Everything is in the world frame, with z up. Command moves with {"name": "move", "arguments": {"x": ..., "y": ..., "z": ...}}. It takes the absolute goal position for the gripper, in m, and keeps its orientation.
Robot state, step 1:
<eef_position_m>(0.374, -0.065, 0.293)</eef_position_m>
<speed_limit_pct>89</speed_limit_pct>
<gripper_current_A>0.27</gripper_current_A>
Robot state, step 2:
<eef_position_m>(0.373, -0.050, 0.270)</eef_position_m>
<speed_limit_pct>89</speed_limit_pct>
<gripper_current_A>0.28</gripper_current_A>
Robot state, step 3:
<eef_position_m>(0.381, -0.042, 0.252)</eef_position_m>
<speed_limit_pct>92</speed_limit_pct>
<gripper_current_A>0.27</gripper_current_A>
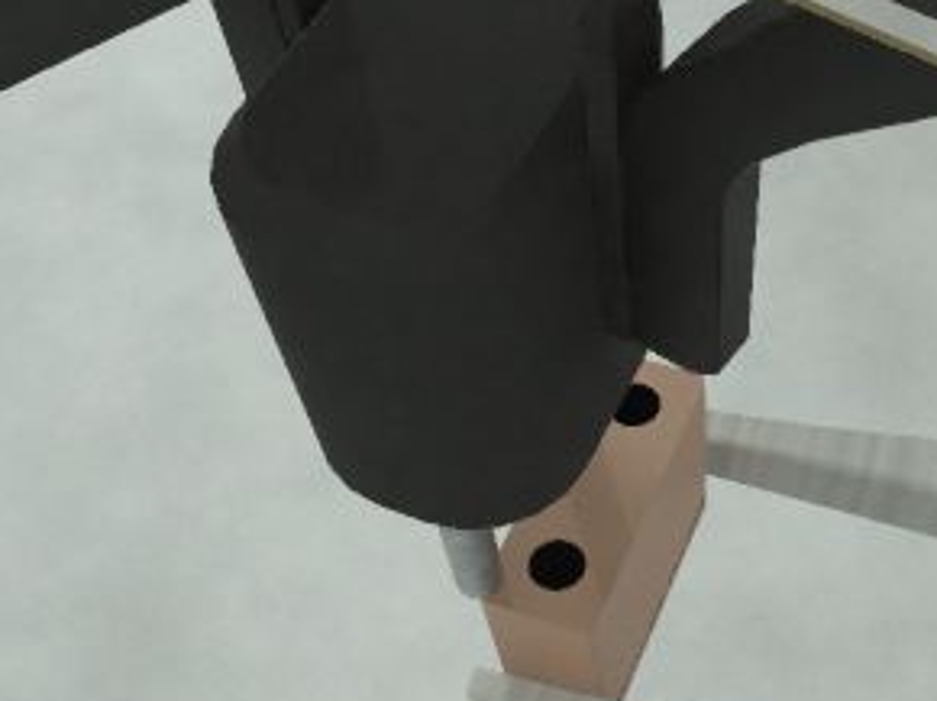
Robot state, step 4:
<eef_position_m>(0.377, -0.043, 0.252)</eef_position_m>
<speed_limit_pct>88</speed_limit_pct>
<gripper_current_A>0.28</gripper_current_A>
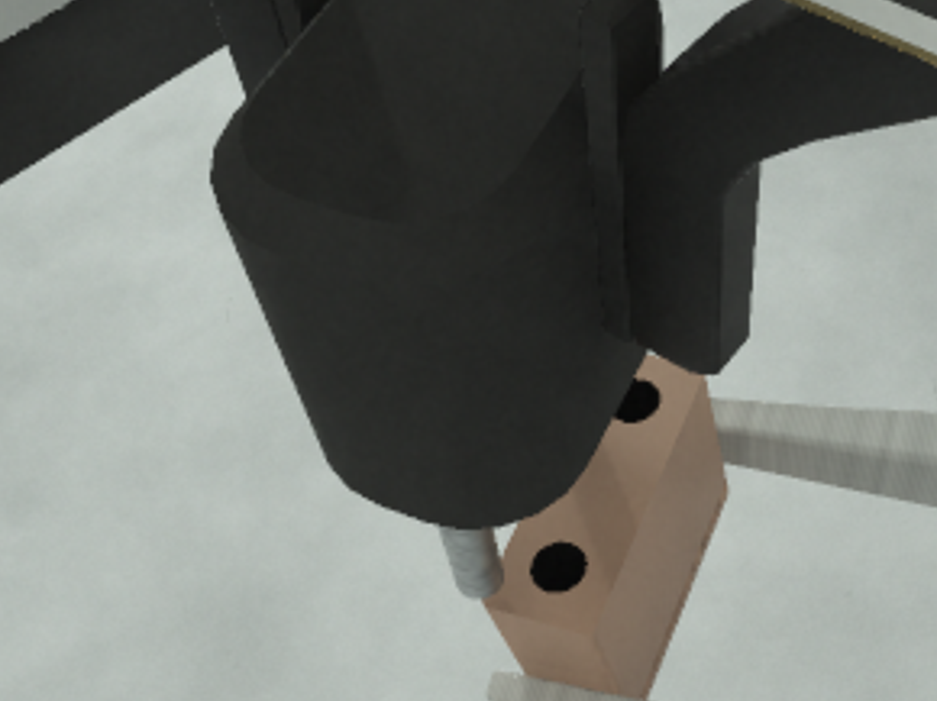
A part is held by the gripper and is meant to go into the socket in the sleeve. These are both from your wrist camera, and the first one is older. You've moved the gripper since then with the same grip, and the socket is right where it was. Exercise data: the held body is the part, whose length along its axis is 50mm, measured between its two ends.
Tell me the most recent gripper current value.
0.28 A

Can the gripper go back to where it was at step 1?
{"name": "move", "arguments": {"x": 0.374, "y": -0.065, "z": 0.293}}
